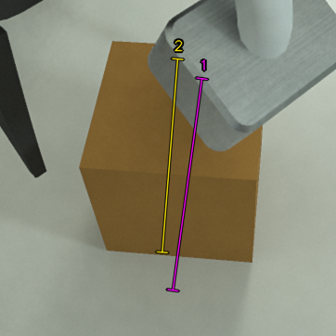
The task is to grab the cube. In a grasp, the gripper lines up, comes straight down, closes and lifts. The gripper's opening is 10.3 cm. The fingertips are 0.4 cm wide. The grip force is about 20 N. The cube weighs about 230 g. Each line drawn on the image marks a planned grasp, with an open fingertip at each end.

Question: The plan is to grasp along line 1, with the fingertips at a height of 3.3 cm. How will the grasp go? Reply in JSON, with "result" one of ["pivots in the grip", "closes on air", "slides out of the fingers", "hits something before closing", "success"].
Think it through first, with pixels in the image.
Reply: Open fingertips: (172, 290) and (202, 78)
Way in: clear.
The fingers overlap it by 3.0 cm from their tips.
Width at the pads: 6.3 cm
Once gripped, the pads press on it head-on.
Weight: about 230 g
Center of mass: (183, 154), 0.4 cm horizontally from the middle of where it's gripped
The pads can hold that.
Answer: {"result": "success"}
